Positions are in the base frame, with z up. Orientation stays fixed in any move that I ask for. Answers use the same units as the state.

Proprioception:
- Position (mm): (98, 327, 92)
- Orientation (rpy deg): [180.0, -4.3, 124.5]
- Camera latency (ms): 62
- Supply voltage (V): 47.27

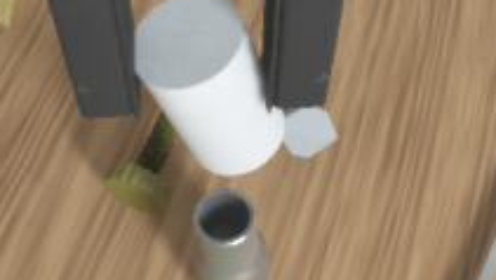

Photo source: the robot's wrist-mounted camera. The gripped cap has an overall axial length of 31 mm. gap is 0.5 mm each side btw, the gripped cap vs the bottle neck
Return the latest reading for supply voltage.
47.27 V
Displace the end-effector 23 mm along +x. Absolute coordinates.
(121, 327, 92)
